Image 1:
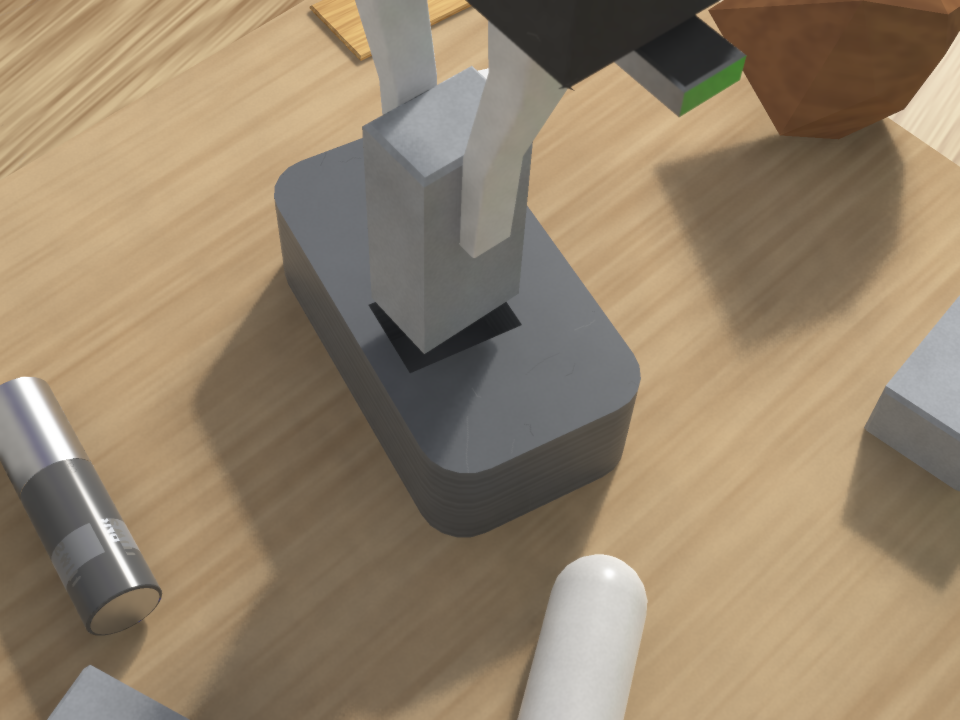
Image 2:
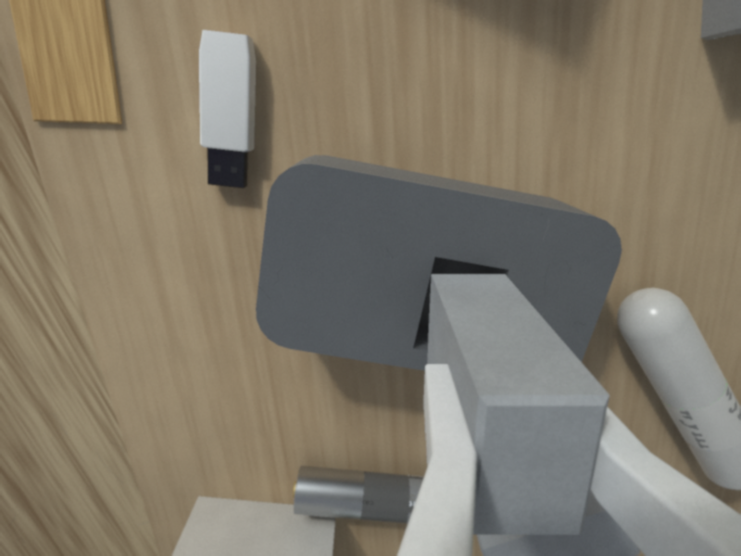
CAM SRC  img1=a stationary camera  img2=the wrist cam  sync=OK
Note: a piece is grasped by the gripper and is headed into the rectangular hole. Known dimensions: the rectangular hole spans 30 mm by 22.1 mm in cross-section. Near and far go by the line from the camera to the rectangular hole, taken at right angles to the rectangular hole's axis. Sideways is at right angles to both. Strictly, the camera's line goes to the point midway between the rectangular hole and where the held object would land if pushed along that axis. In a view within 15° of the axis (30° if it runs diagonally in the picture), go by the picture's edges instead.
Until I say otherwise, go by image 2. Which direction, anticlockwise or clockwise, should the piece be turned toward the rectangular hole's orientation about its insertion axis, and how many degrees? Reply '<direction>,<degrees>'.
clockwise,10.4
